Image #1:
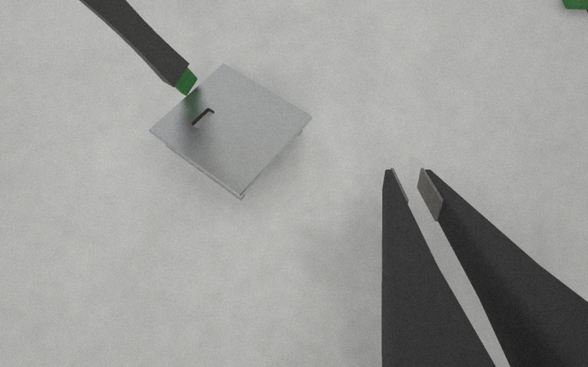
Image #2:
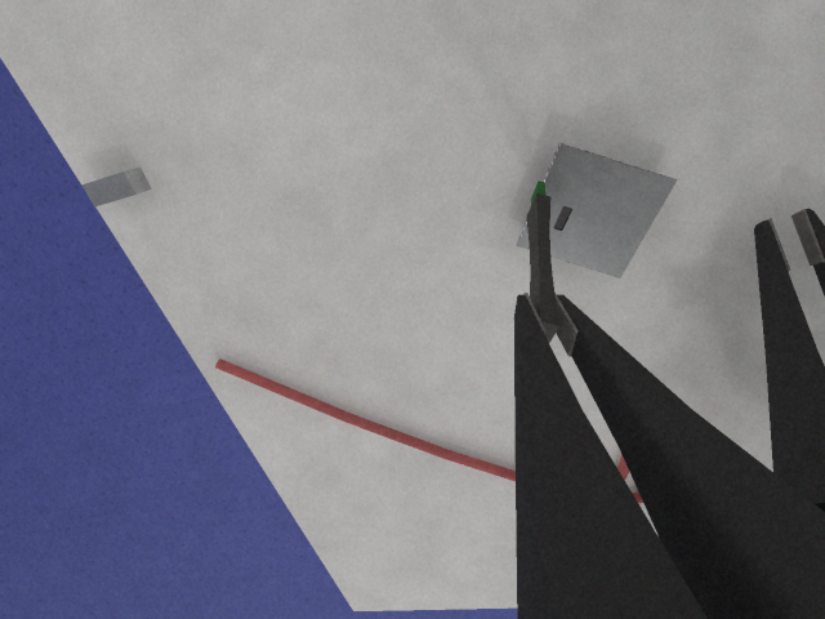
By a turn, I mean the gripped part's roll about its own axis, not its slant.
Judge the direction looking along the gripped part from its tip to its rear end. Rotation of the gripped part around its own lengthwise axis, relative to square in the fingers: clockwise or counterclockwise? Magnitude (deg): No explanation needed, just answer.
counterclockwise, 8 deg
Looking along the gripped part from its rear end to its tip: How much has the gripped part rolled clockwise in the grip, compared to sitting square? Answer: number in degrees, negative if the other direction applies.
8
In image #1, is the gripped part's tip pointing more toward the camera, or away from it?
away
